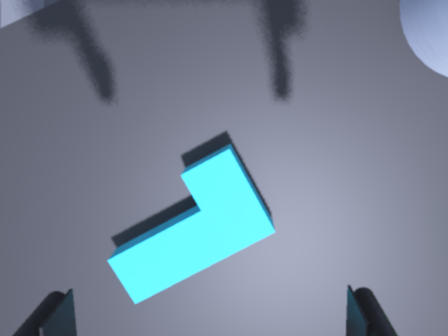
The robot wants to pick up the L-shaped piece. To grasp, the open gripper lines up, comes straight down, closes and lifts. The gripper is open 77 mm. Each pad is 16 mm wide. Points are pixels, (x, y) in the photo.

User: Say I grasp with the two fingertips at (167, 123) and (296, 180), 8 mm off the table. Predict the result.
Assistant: It slips out as the fingers close.
